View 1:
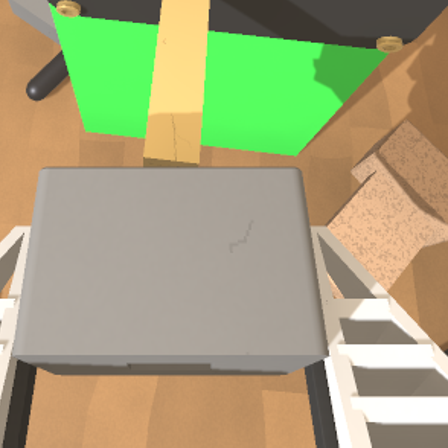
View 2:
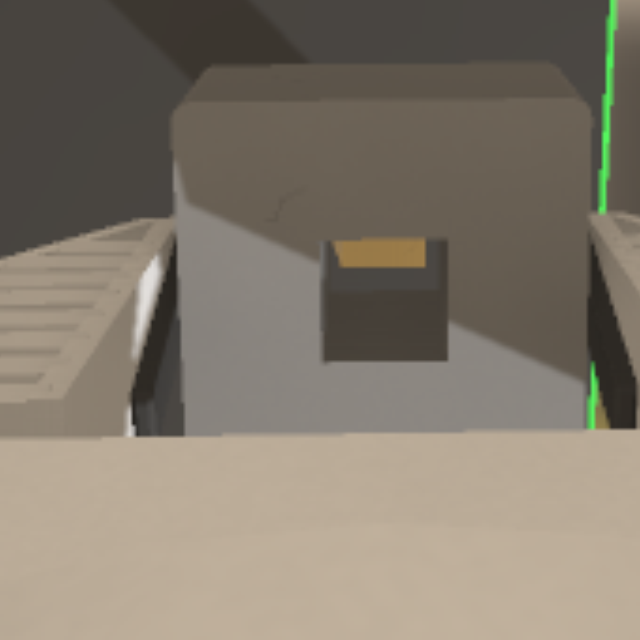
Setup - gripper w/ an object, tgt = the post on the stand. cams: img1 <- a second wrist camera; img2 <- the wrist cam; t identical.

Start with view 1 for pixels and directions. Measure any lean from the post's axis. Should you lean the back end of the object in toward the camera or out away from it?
away
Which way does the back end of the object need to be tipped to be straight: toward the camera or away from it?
The back end needs to be tipped away from the camera.
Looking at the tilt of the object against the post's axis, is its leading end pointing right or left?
left
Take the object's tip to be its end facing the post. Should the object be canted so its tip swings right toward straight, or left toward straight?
Right
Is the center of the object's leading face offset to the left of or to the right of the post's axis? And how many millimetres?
0.6 mm right
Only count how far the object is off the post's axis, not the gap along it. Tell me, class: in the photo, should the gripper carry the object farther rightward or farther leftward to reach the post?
It should carry it farther leftward.
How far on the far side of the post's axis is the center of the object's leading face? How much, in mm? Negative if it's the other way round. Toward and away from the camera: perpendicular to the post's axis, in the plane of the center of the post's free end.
-0.3
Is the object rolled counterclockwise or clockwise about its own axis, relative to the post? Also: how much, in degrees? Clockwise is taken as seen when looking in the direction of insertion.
3° counterclockwise
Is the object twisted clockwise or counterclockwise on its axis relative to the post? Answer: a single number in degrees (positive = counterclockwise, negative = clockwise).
3
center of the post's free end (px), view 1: [170, 166]
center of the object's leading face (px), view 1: [170, 203]
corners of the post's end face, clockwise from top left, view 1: [143, 157], [199, 163], [194, 175], [143, 169]
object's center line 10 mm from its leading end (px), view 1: [170, 284]
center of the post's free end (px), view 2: [384, 225]
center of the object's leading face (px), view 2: [383, 238]
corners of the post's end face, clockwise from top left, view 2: [343, 182], [427, 184], [424, 267], [341, 266]
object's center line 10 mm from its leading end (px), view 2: [383, 269]
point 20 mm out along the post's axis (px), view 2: [408, 266]
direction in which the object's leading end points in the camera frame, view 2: [-0.02, -0.22, 0.98]
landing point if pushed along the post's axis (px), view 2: [378, 228]
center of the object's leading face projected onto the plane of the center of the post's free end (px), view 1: [173, 166]
